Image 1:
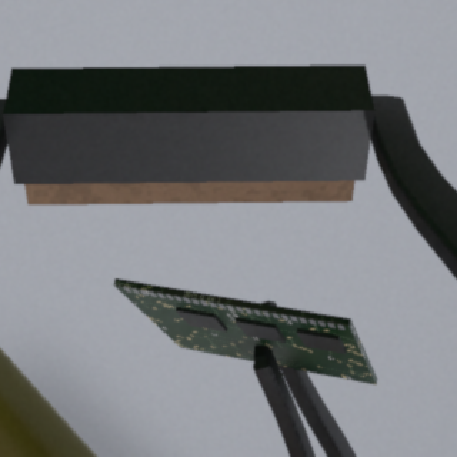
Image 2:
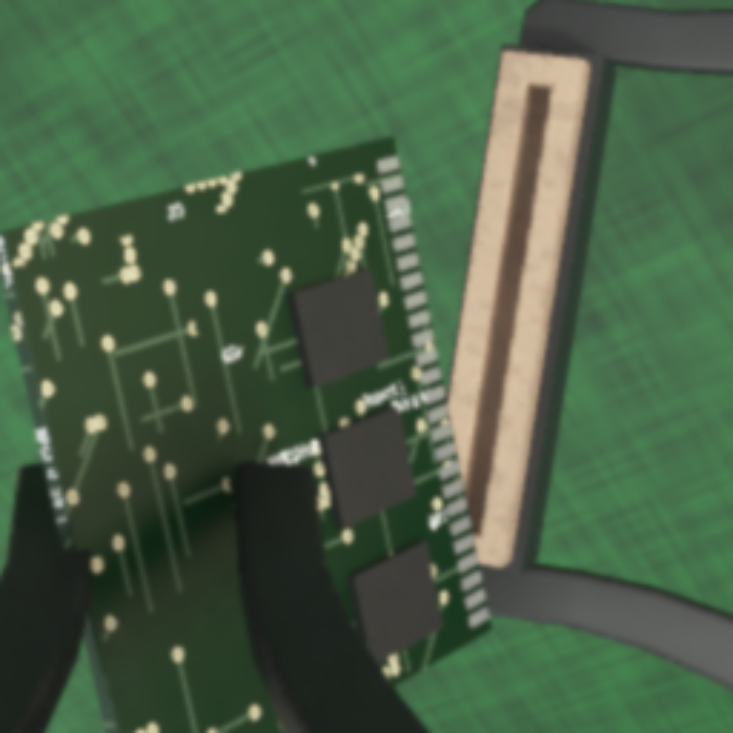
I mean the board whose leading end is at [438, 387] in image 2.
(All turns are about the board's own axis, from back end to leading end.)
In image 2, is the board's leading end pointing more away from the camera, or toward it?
away
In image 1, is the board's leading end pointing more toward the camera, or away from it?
toward
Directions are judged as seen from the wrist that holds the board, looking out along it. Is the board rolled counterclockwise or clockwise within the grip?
counterclockwise
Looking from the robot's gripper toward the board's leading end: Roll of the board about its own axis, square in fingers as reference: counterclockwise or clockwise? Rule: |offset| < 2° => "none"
counterclockwise
